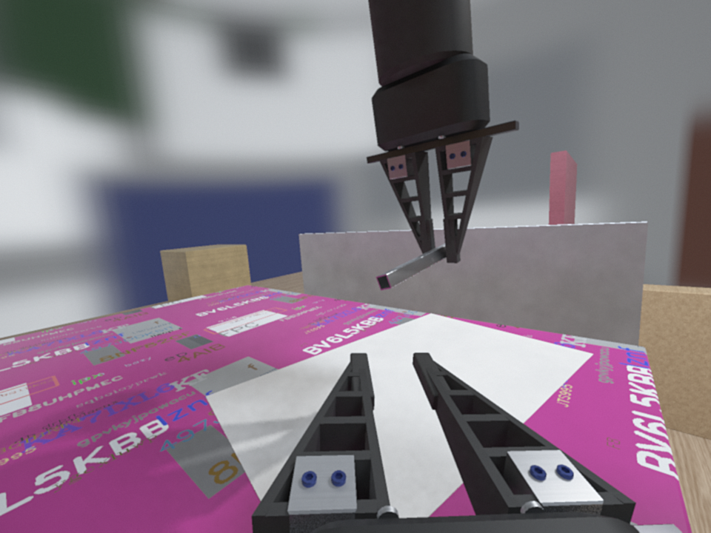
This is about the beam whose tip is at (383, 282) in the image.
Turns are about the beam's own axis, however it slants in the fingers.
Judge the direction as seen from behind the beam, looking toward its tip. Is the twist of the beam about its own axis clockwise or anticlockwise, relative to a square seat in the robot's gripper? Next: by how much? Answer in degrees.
clockwise, 15.8°

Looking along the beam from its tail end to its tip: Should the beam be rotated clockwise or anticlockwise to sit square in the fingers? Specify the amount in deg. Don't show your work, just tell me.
anticlockwise, 15.8°
